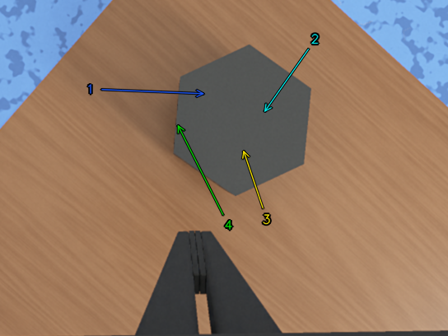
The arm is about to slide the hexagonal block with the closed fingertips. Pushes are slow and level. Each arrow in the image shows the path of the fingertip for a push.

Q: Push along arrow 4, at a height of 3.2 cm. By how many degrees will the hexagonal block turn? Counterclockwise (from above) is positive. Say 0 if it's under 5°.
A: -21
